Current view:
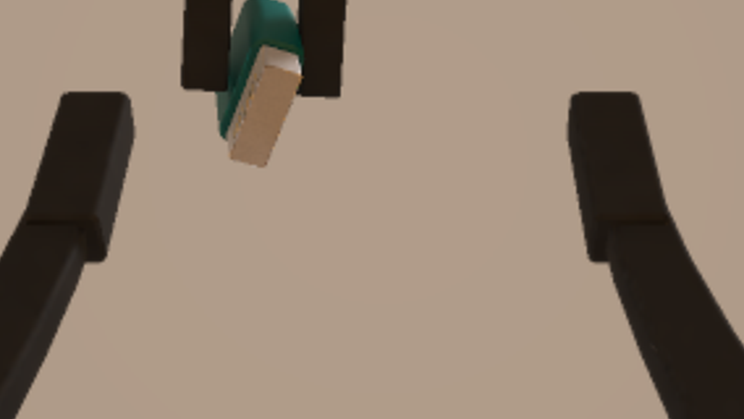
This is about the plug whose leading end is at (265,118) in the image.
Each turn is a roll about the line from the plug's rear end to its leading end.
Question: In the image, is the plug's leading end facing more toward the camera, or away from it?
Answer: Toward
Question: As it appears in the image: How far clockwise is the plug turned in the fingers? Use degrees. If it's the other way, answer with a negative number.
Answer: 14
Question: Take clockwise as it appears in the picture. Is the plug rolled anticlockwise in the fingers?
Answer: No
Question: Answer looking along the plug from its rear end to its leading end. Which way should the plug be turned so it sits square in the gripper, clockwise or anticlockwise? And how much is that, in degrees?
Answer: Clockwise, 14 degrees
